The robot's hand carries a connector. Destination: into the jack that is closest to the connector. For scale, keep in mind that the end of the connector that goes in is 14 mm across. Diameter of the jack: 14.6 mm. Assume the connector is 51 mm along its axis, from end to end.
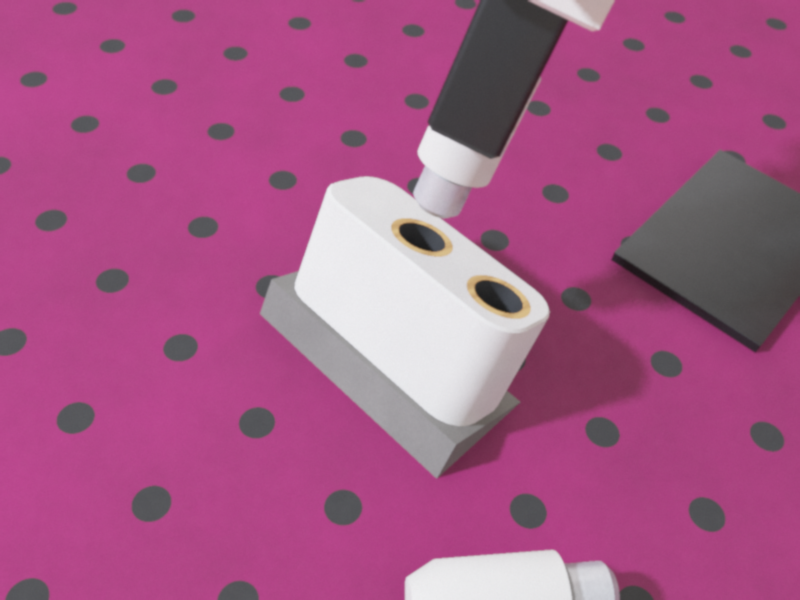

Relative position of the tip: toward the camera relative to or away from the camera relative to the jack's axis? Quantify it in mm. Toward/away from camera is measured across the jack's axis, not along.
2.6 mm toward
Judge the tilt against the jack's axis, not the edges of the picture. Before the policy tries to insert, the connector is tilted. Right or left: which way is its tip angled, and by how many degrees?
Left, 2 degrees
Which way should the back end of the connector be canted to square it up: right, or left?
It should be canted left.
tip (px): (434, 207)
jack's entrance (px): (422, 236)
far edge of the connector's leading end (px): (437, 201)
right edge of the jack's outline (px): (445, 247)
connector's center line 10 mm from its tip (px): (448, 177)
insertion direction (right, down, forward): [-0.34, 0.77, 0.54]
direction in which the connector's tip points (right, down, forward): [-0.36, 0.76, 0.54]
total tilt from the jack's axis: 2°
